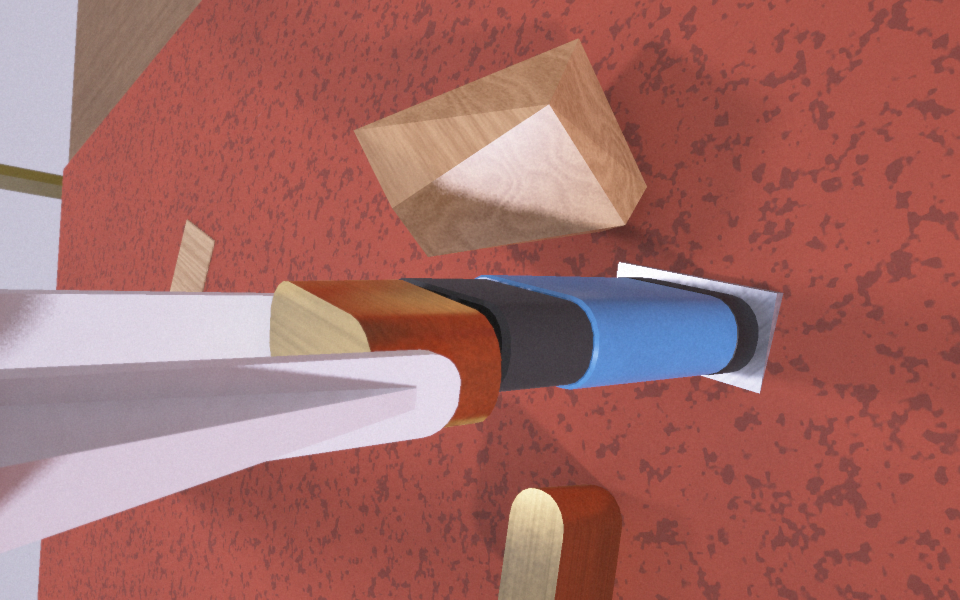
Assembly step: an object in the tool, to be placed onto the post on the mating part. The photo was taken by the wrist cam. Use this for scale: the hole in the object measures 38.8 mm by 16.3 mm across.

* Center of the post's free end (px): (441, 331)
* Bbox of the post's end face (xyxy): [383, 278, 511, 392]
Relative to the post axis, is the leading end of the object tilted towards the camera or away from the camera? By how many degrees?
Towards, 5°
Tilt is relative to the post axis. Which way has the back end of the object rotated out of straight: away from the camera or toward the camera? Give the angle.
Away from the camera, 5°
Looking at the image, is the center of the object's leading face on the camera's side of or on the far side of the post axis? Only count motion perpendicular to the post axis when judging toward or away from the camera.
Camera's side
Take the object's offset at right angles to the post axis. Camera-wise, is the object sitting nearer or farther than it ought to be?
nearer
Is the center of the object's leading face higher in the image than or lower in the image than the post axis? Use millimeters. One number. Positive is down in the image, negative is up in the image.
2.5
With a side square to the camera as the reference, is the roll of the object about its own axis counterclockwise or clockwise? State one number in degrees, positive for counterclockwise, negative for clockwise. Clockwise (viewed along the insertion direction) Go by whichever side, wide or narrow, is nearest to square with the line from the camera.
-17
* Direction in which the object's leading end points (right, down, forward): [0.82, -0.03, 0.57]
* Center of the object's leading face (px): (433, 346)
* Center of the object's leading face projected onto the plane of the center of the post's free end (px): (458, 344)
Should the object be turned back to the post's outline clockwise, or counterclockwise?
counterclockwise
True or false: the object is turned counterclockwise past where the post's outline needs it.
False
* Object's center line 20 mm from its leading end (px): (324, 353)
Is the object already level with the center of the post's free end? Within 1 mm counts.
No
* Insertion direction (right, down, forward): [0.77, -0.01, 0.64]
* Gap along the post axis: 5.4 mm
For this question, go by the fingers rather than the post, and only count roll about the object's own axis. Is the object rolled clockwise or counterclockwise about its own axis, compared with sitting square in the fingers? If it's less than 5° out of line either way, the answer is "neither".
neither
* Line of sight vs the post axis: 53°
